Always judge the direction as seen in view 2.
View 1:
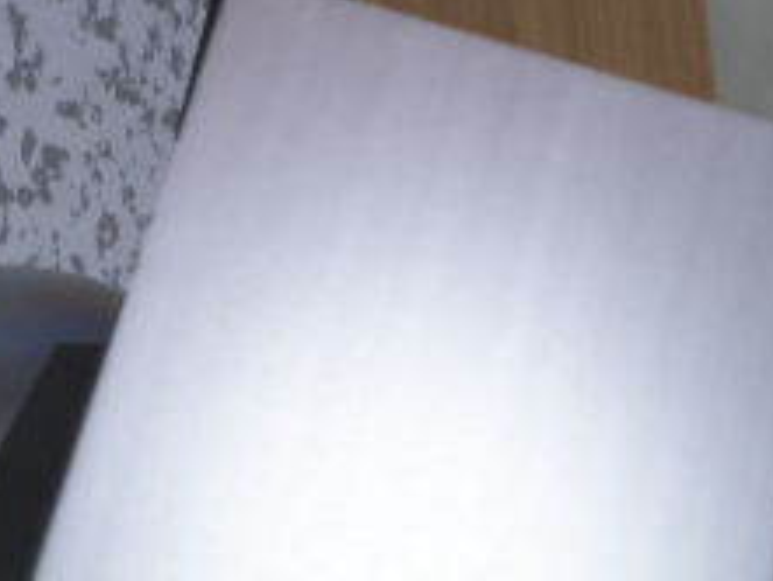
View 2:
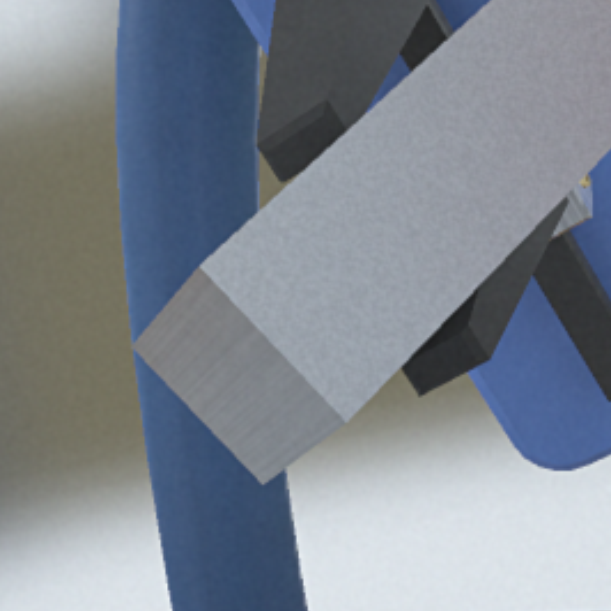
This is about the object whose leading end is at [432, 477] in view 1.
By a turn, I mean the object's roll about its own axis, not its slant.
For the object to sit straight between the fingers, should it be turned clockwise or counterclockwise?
Clockwise
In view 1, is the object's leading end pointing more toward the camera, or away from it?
Away
